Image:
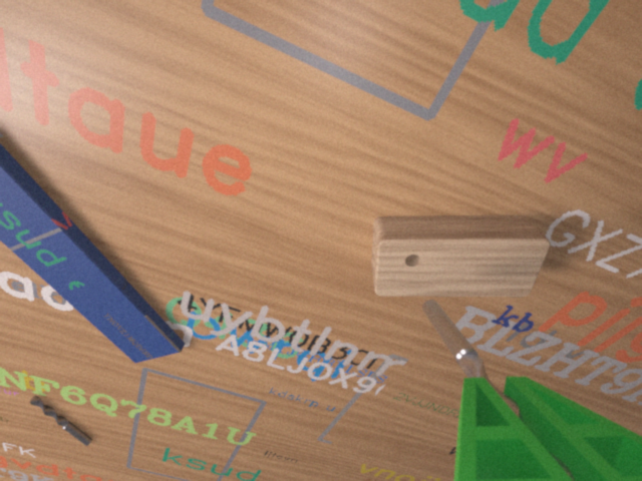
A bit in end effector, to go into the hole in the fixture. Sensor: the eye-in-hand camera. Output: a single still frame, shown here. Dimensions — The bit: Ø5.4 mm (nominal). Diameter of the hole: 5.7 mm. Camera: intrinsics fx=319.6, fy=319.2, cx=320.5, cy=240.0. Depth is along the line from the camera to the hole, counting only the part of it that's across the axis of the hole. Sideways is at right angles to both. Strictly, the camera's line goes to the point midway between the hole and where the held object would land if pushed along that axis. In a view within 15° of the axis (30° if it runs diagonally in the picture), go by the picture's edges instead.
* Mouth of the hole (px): (412, 260)
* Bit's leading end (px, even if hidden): (429, 306)
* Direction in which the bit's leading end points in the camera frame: [-0.01, -0.27, 0.96]
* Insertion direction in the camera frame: [0.06, -0.54, 0.84]

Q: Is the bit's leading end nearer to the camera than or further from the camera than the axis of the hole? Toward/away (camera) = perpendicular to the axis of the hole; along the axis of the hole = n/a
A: Further

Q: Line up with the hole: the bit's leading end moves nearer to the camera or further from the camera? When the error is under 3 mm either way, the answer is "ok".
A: Nearer

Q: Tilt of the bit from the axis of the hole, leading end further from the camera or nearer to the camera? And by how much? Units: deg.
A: Further, 15°

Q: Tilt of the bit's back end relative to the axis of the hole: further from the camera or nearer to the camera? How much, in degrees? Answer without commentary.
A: Nearer, 15°

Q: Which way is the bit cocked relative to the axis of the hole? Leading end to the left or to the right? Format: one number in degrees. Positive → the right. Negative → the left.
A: -10

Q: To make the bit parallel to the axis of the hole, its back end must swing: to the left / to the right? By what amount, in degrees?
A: Left, 10°
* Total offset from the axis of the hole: 5.0 mm
